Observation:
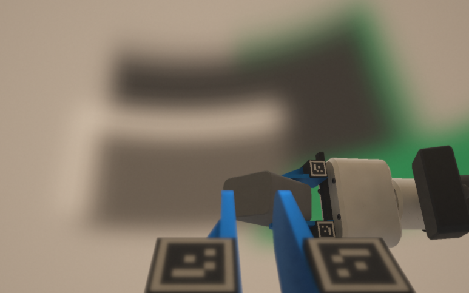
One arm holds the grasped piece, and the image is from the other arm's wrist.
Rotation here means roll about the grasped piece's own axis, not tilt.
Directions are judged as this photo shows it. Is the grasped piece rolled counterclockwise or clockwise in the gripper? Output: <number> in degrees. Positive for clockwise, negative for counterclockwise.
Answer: 6

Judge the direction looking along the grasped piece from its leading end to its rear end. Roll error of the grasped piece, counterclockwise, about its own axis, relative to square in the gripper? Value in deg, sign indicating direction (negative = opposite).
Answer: -6
